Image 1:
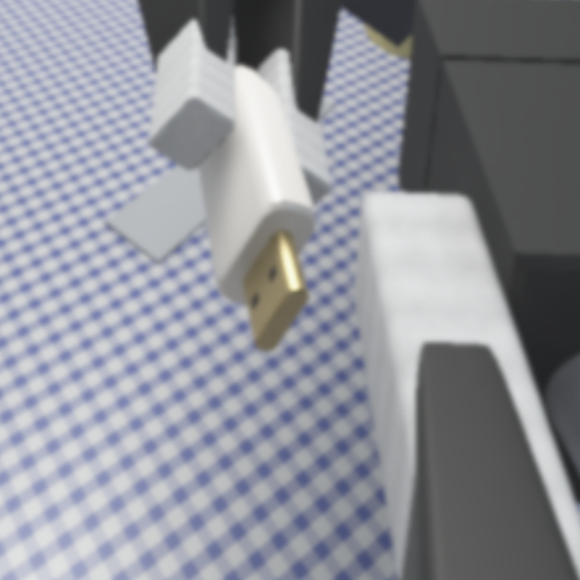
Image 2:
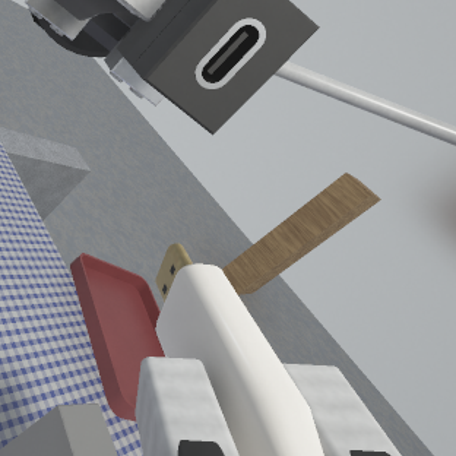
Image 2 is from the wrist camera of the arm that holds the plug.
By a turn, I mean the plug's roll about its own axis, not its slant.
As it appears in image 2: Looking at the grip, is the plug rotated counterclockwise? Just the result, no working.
no
